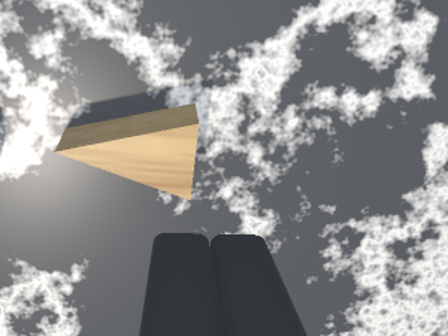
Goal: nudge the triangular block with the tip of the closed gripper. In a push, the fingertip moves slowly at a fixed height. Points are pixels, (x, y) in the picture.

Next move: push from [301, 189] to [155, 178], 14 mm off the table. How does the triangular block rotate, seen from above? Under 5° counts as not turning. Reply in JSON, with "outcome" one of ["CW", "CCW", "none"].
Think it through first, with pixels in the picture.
In the picture, it goes mostly left.
The center of mass is at [148, 146].
The push's line passes below the center of mass.
Pushing left, below the center of mass, turns it clockwise.
Answer: {"outcome": "CW"}
